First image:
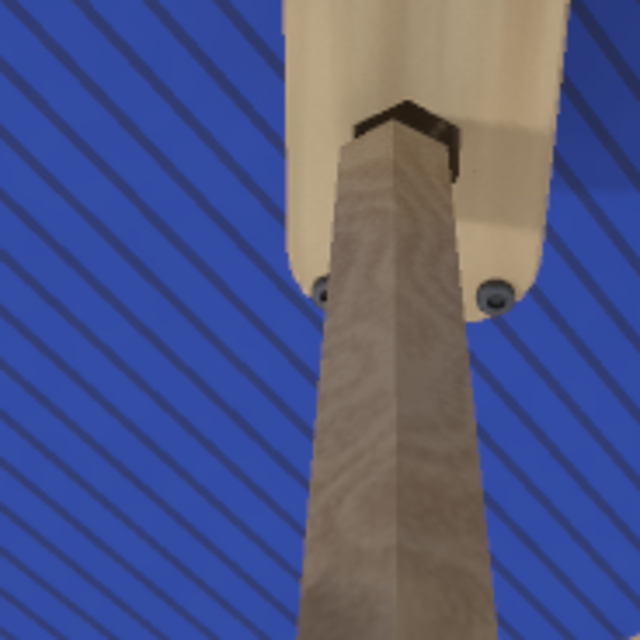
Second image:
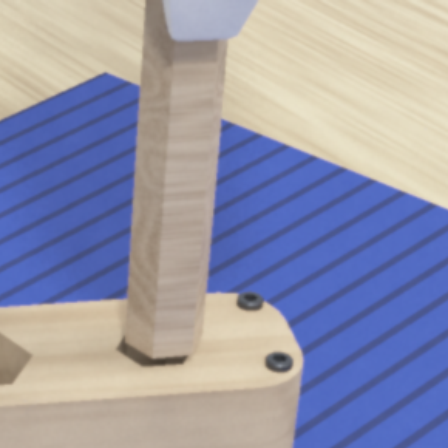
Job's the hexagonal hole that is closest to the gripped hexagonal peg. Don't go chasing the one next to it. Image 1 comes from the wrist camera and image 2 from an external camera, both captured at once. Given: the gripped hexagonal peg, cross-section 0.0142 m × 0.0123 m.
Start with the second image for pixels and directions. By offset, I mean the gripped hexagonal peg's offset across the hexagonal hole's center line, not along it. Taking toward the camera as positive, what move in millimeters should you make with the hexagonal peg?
-1 mm

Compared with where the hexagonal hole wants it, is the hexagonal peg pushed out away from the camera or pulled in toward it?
Pulled in

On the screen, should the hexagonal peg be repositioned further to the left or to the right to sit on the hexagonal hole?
It should be repositioned further to the left.
